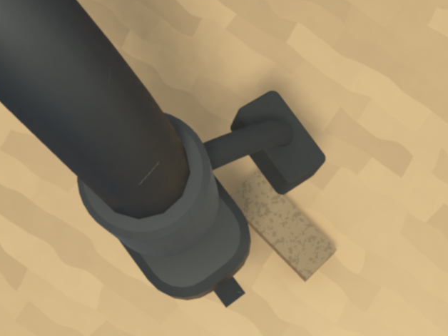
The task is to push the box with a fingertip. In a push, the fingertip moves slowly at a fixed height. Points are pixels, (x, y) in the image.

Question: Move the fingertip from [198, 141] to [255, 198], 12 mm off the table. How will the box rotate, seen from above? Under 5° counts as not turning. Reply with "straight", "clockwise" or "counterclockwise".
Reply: straight
